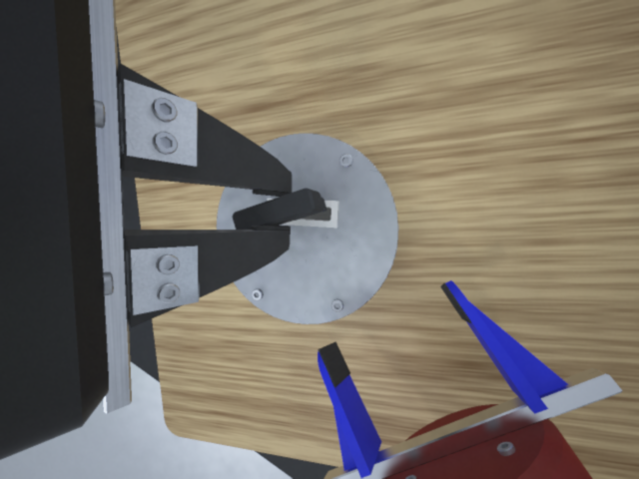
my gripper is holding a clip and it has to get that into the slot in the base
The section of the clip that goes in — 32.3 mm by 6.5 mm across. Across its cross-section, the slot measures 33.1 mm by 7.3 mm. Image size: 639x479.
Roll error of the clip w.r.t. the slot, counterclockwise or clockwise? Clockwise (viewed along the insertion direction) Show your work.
Across its leading end, its midline runs from (298, 206) to (301, 218)
Matched to the slot, that would run from (300, 206) to (299, 218)
So it's rolled about 19° counterclockwise
So: Counterclockwise
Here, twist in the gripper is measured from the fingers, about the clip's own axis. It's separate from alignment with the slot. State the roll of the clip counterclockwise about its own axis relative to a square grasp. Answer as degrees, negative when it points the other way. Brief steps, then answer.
Across its leading end, its midline runs from (298, 206) to (301, 218)
Square in the fingers, that would run from (300, 206) to (299, 218)
So it's rolled about 19° counterclockwise
So: +19
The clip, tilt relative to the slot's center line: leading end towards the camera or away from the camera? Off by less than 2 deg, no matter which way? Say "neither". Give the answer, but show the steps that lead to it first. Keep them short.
If it were straight, the clip would be seen about 19° from end-on
It's seen about 20° from end-on
Its tail end leans 20 - 19 = 1° away from the camera, so its leading end points towards the camera
So: neither
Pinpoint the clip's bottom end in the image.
(299, 212)
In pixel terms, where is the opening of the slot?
(300, 212)
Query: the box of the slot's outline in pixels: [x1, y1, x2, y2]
[272, 204, 331, 221]
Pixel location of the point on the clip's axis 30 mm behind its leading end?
(275, 212)
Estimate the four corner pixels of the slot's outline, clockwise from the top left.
(272, 204), (331, 207), (330, 221), (272, 217)
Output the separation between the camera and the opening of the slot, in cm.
14.0 cm
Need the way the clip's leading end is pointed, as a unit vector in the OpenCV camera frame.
[0.26, -0.11, 0.96]
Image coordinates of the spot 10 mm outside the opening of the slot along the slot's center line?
(294, 212)
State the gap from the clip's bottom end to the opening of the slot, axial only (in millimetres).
1.7 mm
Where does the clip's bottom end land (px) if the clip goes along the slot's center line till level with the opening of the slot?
(300, 212)
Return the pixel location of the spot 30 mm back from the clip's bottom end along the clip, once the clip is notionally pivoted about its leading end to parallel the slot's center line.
(276, 211)
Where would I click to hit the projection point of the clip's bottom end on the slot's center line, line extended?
(299, 212)
